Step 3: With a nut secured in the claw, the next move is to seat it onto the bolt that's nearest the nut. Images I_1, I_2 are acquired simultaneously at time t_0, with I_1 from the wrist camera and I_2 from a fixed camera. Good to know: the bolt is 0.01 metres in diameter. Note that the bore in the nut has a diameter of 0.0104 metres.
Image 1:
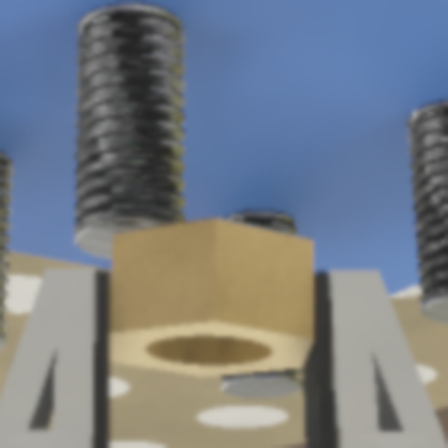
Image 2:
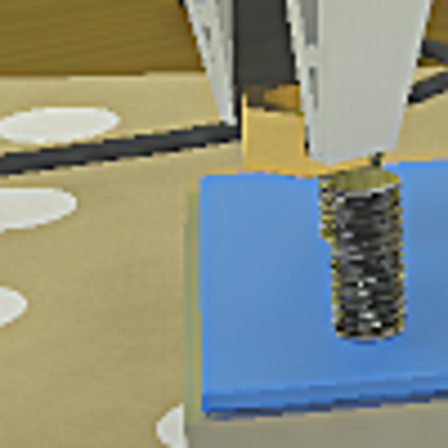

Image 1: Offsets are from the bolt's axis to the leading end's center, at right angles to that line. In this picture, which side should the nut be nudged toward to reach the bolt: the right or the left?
It should be nudged toward the left.
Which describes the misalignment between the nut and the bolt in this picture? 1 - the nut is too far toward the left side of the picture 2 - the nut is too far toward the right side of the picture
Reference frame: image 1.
2
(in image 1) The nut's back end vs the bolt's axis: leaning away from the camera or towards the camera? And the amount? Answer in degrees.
Away, 1.9 degrees
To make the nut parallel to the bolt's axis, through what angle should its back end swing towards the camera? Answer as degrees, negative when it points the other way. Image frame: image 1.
1.9
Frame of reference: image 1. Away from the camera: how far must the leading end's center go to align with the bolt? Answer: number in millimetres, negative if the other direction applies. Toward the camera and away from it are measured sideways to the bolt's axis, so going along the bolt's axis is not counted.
4.4
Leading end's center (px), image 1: (210, 251)
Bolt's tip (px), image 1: (129, 243)
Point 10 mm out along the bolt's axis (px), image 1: (129, 355)
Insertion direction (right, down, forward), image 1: [0.00, -0.94, 0.35]
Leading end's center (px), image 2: (305, 157)
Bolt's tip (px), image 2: (363, 179)
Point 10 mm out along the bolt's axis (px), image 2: (361, 106)
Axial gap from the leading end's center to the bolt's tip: 2.4 mm
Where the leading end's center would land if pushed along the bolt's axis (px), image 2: (306, 174)
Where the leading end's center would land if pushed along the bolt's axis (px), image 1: (210, 224)
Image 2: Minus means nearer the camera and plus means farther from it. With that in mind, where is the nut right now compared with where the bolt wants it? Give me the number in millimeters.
+3.3 mm
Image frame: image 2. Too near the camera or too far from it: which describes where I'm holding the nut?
Too far from it.
